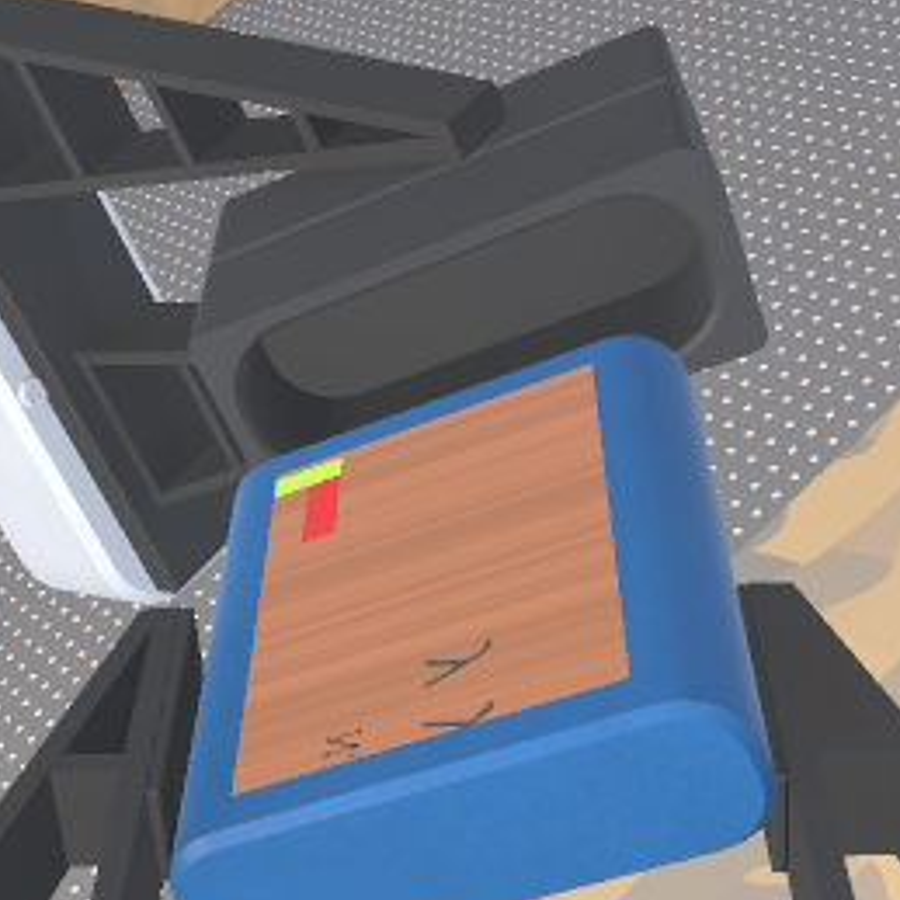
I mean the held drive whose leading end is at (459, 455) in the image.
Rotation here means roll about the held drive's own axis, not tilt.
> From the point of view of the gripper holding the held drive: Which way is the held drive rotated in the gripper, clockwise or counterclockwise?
Counterclockwise
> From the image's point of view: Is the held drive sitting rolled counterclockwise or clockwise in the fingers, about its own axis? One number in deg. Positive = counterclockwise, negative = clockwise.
19
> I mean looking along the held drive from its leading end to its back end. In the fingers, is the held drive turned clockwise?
Yes
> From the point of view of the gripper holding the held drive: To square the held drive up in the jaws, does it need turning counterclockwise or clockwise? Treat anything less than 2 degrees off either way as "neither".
Clockwise
